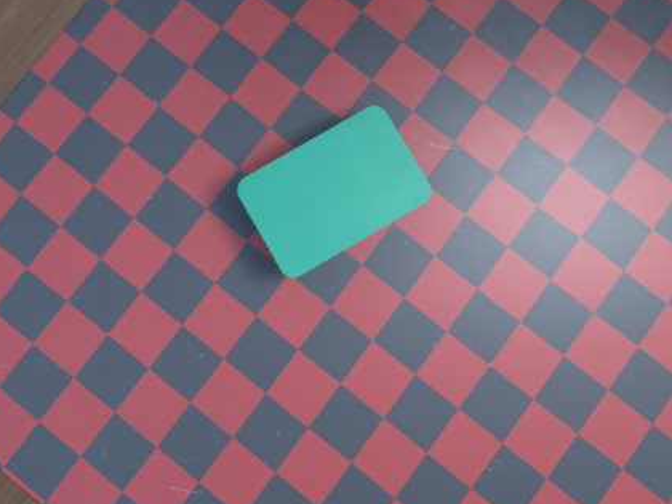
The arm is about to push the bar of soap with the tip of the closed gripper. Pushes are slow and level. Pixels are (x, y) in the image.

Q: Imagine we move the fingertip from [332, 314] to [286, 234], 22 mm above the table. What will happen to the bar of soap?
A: It slides, and turns clockwise by about 30° (seen from above).
